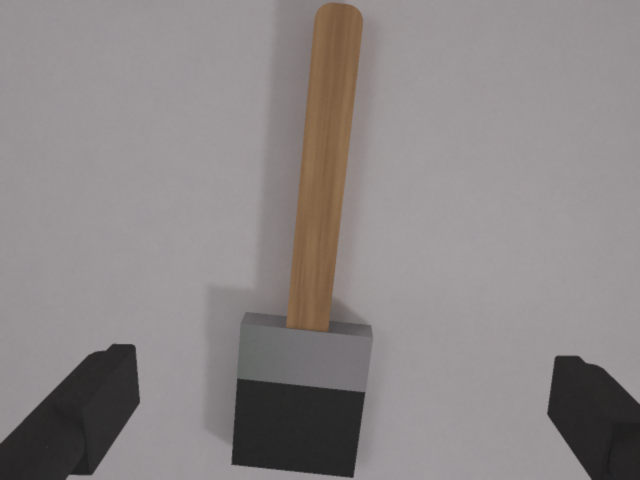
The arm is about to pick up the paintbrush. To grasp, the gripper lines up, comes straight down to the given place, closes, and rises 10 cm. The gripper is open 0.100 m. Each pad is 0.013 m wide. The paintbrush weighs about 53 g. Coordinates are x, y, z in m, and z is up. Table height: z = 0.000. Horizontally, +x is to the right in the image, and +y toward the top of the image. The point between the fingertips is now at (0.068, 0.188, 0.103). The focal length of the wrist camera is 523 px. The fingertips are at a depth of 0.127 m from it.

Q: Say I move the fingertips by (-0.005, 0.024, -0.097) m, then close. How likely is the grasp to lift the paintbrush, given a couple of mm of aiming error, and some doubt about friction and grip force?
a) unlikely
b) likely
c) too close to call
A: b

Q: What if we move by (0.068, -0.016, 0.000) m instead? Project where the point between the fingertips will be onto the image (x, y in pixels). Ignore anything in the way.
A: (617, 441)

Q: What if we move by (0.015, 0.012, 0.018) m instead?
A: (416, 374)

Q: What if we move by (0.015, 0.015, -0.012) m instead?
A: (399, 302)

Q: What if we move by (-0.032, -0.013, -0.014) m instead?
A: (224, 396)

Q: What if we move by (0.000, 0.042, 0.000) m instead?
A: (344, 210)

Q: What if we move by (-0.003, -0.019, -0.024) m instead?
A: (331, 396)
